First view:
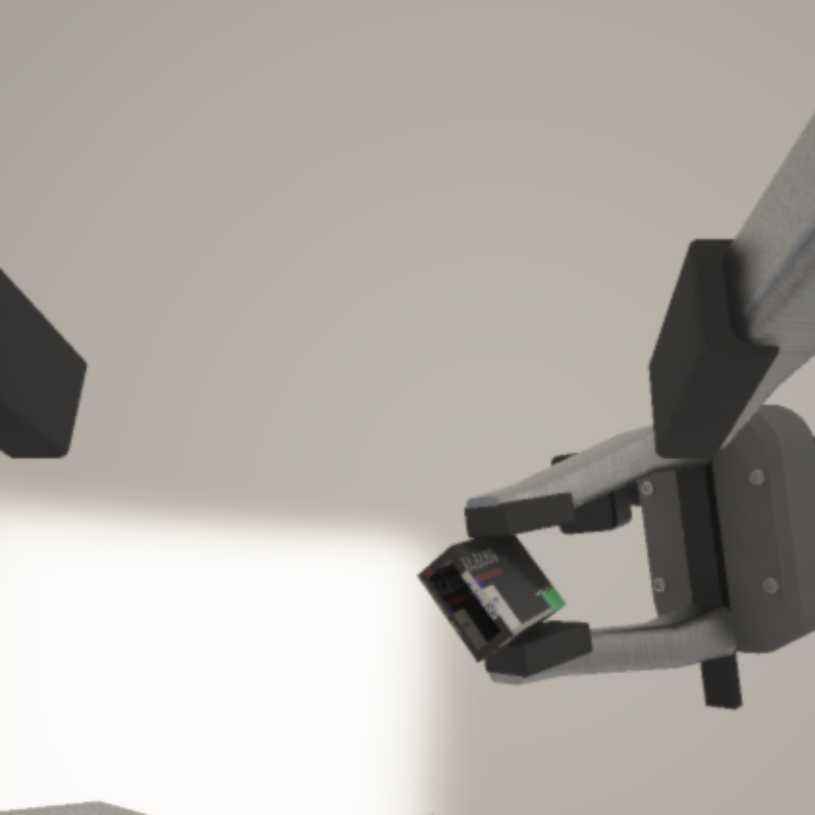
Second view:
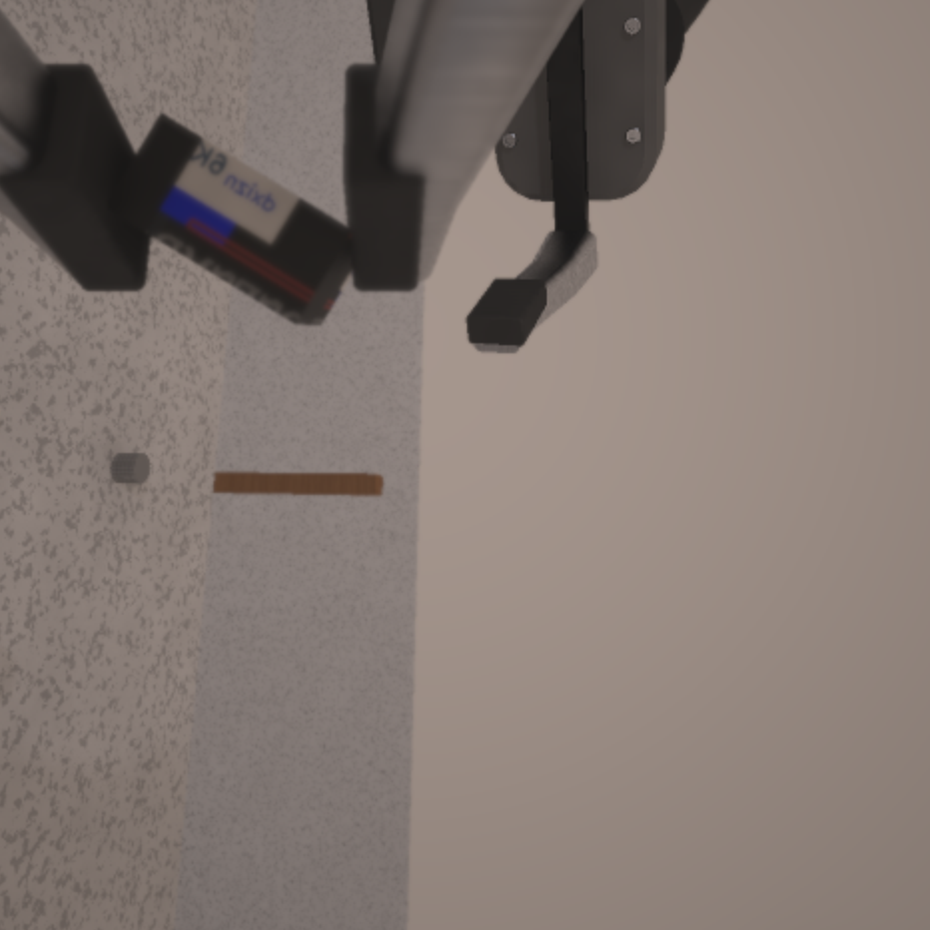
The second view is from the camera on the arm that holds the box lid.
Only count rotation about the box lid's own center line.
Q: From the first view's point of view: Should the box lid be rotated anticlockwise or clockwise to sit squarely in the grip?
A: Clockwise
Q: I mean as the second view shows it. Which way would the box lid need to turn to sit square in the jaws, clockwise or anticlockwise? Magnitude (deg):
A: 31.5 deg anticlockwise
